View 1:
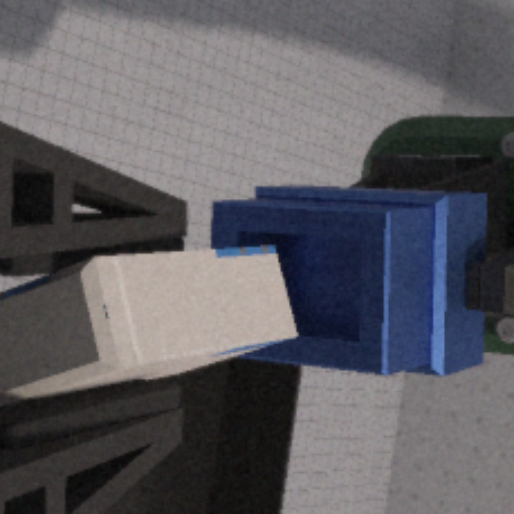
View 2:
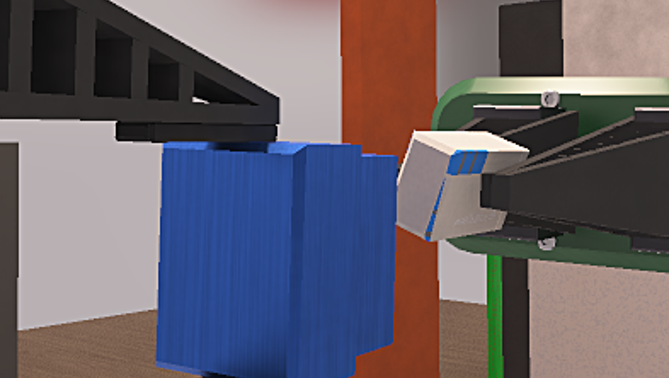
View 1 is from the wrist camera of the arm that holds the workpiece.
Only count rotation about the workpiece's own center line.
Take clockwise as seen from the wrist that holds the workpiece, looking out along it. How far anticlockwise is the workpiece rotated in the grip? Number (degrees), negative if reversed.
20
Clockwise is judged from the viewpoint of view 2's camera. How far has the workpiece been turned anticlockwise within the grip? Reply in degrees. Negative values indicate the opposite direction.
-20
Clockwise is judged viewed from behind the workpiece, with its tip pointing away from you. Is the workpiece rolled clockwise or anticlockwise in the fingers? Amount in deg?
20 deg anticlockwise
